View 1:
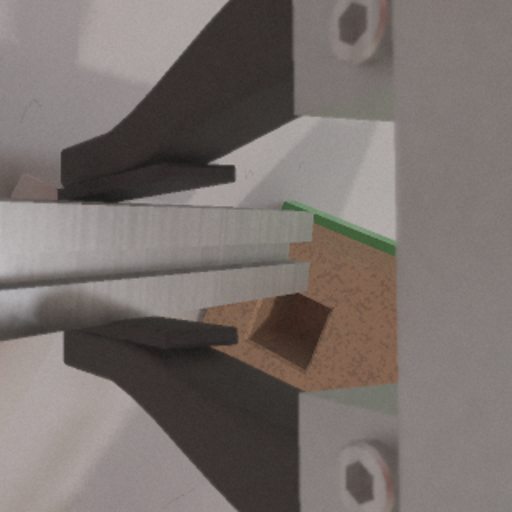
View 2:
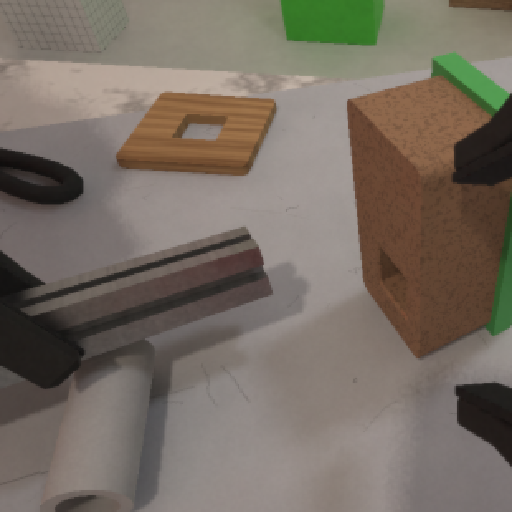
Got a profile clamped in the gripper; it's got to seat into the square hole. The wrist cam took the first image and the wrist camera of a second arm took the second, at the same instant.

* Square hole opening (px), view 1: x=286, y=324
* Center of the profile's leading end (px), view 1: x=273, y=248
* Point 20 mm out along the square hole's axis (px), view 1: x=243, y=335
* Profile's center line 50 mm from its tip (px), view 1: x=122, y=255
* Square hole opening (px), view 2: x=391, y=281
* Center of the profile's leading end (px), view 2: x=259, y=259
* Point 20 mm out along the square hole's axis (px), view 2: x=325, y=308
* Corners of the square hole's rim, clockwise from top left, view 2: x=376, y=243, x=405, y=279, x=405, y=317, x=378, y=281
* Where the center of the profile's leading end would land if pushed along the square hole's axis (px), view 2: x=354, y=224
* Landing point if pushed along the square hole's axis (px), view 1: x=335, y=241
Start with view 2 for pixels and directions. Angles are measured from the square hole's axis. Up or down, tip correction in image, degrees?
Up 3°
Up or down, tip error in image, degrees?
Down 3°
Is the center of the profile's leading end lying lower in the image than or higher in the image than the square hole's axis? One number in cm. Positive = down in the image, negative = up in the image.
-1.91
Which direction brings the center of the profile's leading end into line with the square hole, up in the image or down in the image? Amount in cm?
Down, 1.91 cm
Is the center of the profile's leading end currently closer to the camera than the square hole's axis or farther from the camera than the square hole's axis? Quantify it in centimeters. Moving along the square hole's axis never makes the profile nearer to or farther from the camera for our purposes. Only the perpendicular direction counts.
Farther, 1.26 cm
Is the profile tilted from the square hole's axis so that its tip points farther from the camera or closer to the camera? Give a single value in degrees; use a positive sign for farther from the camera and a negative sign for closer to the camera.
0
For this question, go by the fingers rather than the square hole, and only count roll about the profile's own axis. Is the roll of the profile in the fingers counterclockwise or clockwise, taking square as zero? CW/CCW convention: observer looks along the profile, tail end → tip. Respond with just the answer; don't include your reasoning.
Clockwise
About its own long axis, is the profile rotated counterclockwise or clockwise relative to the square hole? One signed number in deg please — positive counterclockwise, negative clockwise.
17
